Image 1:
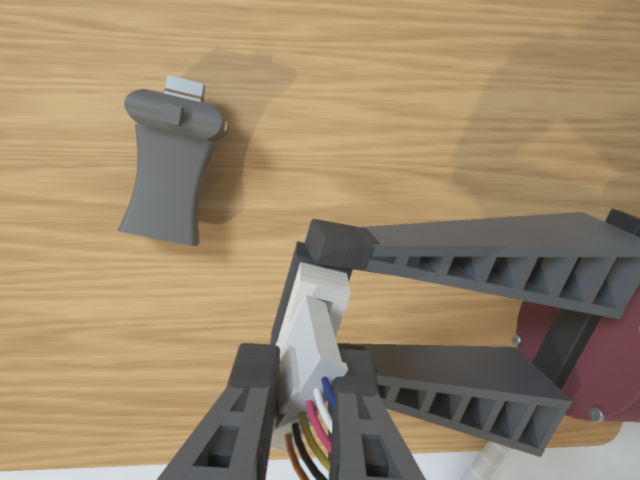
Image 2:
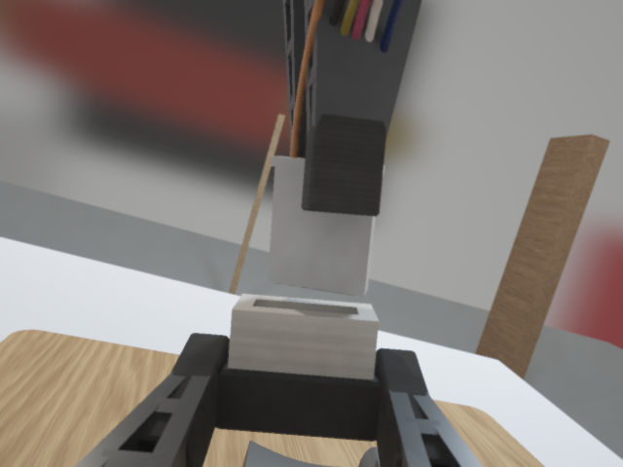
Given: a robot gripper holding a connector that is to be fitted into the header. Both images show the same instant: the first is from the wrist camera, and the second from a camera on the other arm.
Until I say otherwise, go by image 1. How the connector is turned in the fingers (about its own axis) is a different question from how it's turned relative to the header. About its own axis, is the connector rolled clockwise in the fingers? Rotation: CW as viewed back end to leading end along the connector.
yes
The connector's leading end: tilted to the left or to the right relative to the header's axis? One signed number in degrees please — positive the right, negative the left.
-5
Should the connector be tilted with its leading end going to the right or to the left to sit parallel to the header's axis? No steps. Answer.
right
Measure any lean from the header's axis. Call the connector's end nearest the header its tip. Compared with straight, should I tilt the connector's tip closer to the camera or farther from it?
Farther from the camera.
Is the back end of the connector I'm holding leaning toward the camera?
No.
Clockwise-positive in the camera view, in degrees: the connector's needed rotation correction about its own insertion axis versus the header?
-13°
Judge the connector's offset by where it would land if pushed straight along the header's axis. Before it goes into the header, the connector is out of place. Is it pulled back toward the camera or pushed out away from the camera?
Pulled back
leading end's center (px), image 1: [295, 331]
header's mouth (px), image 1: [310, 335]
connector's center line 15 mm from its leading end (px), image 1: [300, 369]
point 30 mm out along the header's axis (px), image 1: [312, 417]
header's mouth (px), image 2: [306, 306]
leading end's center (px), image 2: [317, 286]
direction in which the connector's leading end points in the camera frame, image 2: [-0.08, 0.98, 0.20]
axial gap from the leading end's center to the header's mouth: 0.34 cm
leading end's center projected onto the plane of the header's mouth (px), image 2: [316, 301]
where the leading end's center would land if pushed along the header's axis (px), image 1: [295, 324]
